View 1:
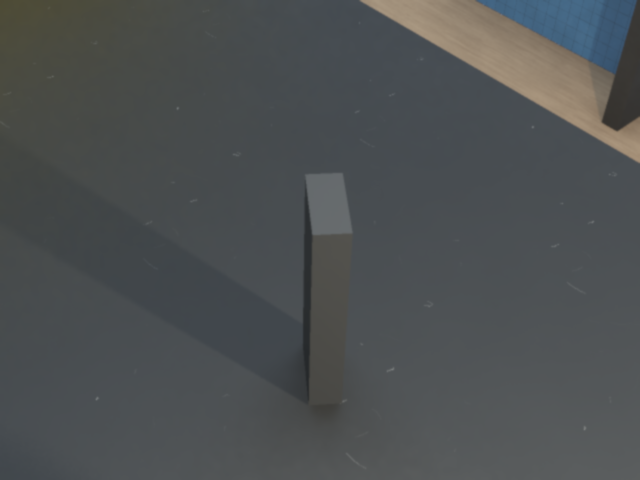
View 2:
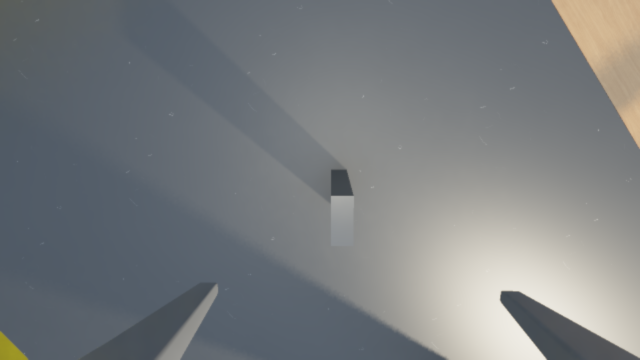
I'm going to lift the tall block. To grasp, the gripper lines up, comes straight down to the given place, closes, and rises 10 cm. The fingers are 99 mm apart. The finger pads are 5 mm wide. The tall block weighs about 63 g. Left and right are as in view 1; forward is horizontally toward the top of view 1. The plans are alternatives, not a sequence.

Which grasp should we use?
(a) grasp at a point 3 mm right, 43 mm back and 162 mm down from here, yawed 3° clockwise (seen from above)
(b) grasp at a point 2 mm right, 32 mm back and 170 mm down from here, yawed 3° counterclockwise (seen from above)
(b)
